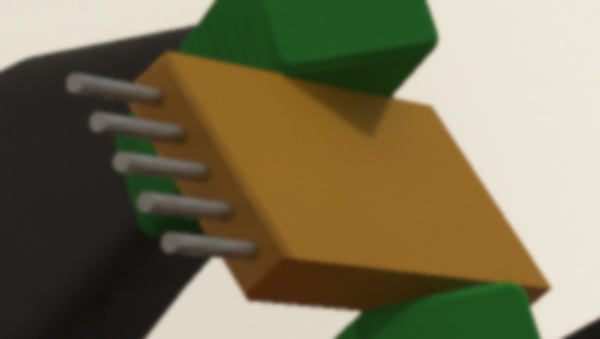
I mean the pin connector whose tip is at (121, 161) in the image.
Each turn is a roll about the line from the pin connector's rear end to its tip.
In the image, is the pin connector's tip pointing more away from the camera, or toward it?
Toward

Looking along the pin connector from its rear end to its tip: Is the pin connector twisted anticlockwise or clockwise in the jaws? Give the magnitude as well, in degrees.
15° clockwise
